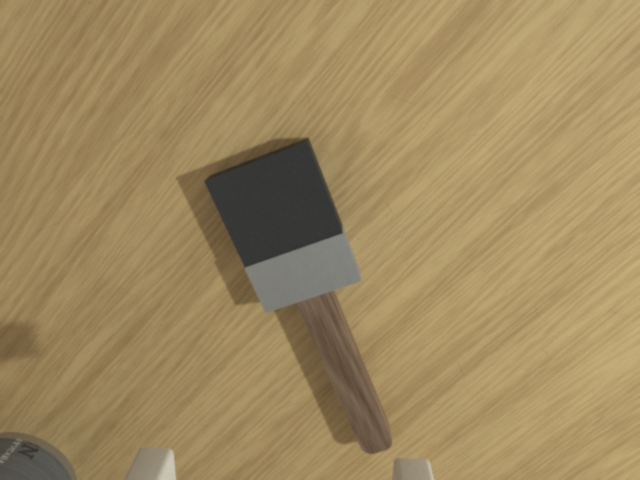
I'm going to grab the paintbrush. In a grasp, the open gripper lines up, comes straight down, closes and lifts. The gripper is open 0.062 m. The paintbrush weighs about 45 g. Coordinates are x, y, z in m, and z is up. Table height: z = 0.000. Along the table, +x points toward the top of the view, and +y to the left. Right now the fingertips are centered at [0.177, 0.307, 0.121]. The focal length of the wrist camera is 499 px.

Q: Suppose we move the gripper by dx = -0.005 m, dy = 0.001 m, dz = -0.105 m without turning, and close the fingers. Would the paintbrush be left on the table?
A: Yes

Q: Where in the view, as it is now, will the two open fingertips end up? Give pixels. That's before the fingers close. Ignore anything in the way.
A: [238, 311] and [365, 316]

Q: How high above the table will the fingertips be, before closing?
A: 0.016 m

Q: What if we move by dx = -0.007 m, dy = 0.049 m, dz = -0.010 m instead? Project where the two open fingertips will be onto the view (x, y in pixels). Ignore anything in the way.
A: [33, 459] and [230, 467]

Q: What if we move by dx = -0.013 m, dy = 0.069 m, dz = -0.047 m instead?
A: [38, 398] and [198, 405]

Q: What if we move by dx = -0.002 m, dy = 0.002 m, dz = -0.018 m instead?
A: [187, 430] and [379, 438]

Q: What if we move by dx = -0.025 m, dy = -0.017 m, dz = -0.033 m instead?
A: [254, 455] and [423, 462]

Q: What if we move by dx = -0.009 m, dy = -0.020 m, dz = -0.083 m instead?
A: [277, 342] and [416, 347]

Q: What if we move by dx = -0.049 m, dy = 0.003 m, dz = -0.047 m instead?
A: [214, 473] and [366, 479]

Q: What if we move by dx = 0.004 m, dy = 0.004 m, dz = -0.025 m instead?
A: [183, 402] and [370, 410]
